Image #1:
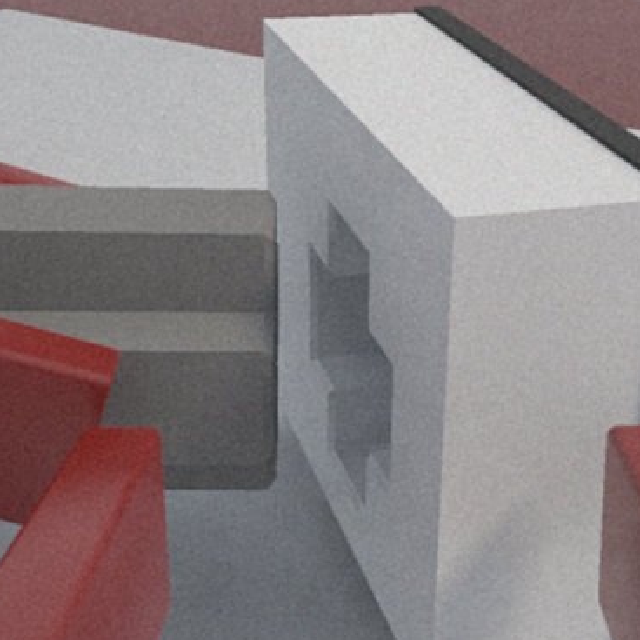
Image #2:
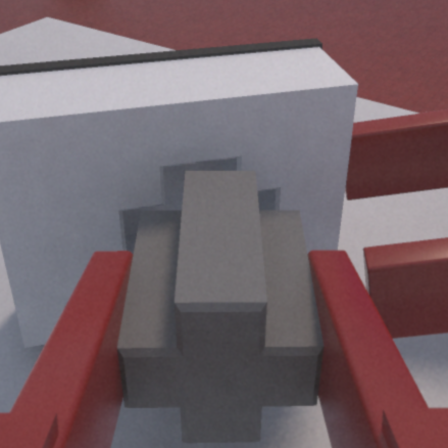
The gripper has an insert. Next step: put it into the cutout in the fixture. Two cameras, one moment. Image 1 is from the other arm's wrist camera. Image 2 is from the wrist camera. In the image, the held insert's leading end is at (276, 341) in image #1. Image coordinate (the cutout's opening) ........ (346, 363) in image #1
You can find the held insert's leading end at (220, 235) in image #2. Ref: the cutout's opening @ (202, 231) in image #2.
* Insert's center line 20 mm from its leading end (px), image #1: (130, 340)
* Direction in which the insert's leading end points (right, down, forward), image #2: [-0.03, -0.57, 0.82]
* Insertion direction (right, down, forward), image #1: [0.95, -0.12, 0.30]
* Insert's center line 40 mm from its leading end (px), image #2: (221, 349)
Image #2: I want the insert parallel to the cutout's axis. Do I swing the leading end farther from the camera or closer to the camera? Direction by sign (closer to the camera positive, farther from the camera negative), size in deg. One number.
+5
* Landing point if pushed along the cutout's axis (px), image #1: (351, 332)
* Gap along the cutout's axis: 1.09 cm
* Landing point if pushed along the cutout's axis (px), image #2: (210, 211)
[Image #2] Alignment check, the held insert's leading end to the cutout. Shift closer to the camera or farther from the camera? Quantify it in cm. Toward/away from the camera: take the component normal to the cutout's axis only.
Farther, 0.51 cm
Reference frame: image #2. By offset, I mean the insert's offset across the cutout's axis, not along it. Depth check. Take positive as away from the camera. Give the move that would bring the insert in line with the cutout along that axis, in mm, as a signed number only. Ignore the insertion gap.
+5.1
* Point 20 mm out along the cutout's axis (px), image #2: (221, 277)
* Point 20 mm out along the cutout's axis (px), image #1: (210, 380)
